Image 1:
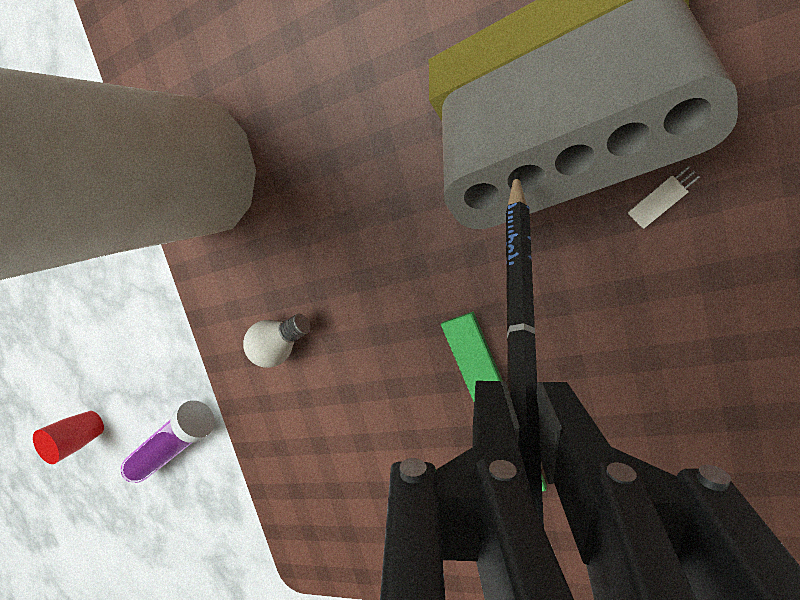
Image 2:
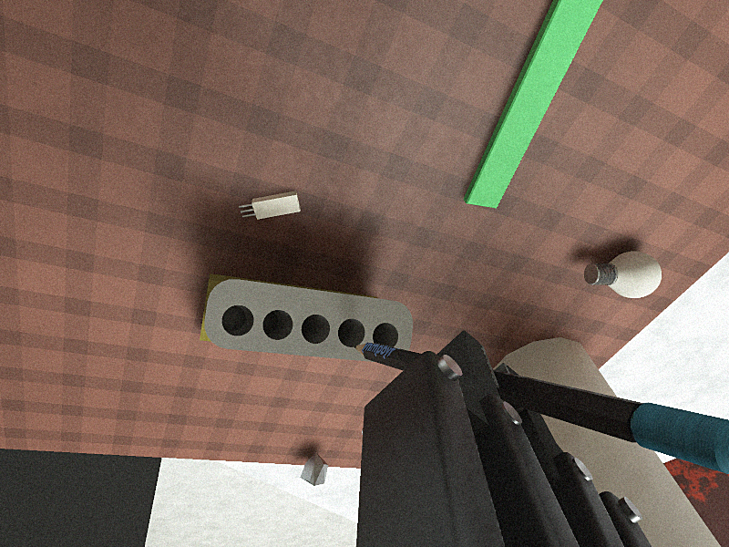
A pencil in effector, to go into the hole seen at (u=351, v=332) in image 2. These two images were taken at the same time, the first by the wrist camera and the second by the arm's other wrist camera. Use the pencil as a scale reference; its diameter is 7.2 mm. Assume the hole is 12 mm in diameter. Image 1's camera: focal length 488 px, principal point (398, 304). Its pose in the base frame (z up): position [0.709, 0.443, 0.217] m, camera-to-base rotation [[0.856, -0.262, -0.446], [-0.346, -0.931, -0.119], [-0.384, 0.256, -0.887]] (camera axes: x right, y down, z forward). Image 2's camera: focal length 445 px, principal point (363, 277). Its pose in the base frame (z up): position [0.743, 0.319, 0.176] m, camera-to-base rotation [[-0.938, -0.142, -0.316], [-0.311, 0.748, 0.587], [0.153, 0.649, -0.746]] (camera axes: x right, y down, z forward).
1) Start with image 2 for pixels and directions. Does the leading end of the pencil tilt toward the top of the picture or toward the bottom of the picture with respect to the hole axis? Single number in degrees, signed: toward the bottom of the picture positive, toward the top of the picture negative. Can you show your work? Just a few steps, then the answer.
Leading end at (354, 346)
50 mm back along its center line: (415, 362)
If it were straight, that would be at (404, 360)
The difference has a component of 0.1 px toward the bottom of the picture
At about 3.24 px/mm, that's 0.1 / 3.24 = 0.0 mm
Its tail end leans asin(0.0 / 50) = 0° that way
=> 0
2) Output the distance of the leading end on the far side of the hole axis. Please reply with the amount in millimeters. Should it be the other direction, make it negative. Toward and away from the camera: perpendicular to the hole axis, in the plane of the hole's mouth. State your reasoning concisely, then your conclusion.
Image 2: leading end at (354, 346), hole at (351, 332)
Image 1: leading end at (516, 172), hole at (526, 179)
Let g be the gap along the axis, d the offset away from image 2's camera, and s the offset downward in image 2
s ≈ 5.4 mm
In image 2 it looks 2.3 mm out along the axis: 0.31 g + 0.95 d - 0.04 s = 2.3
In image 1 it looks -2.6 mm out along the axis: 0.69 g + 0.07 d - 0.72 s = -2.6
Solving: g = 1.7 mm, d = 2.1 mm
=> +2.1
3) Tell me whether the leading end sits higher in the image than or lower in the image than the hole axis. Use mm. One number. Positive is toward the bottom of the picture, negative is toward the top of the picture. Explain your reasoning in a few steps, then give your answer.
Leading end at (354, 346), hole at (351, 332)
Gap along the axis ≈ 1.6 mm
Pushed straight in, it lands at (353, 346)
Its miss has a component of 12.8 px toward the bottom of the picture
Scale that way ≈ 2.4 px/mm
Offset = 12.8 / 2.4 = 5.3 mm
=> +5.3
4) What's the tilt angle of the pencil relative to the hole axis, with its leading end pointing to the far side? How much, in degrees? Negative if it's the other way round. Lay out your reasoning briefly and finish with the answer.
If it were straight, the pencil would be seen about 19° from end-on
It's seen about 23° from end-on
Its tail end leans 23 - 19 = 4° to the far side, so its leading end points to the near side
=> -4
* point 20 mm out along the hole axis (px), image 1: (533, 225)
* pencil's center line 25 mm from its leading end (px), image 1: (518, 233)
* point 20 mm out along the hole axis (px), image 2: (367, 335)
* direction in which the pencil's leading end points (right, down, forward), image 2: [-0.40, 0.04, 0.92]
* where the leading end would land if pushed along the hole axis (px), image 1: (515, 169)
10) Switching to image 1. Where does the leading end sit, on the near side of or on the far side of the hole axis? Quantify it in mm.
near side, 5.1 mm
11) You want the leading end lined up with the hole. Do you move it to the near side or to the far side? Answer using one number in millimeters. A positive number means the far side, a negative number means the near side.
+5.1
